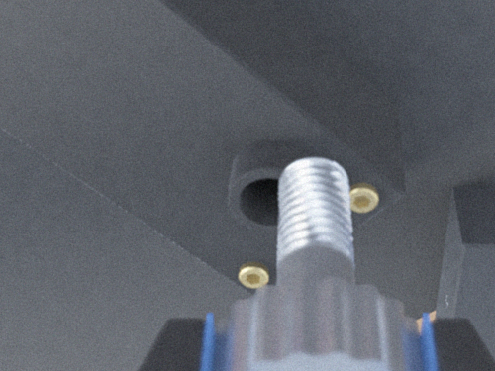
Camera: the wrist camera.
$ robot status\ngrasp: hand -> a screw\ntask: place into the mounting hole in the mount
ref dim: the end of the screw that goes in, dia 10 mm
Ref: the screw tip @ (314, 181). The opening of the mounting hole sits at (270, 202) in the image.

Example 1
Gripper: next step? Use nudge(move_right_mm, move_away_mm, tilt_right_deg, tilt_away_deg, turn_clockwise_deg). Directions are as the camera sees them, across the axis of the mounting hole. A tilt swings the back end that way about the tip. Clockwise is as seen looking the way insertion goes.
nudge(-6.4, 15.0, -2, -2, 0)
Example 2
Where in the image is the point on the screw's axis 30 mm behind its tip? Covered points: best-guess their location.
(317, 360)
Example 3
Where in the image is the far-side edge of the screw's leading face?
(312, 206)
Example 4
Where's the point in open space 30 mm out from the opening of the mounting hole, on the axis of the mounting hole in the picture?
(257, 352)
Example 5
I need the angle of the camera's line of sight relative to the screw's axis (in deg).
43°
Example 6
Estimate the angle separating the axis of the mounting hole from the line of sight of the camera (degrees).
42°
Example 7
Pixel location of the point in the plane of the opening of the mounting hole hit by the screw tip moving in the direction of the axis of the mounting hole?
(315, 132)
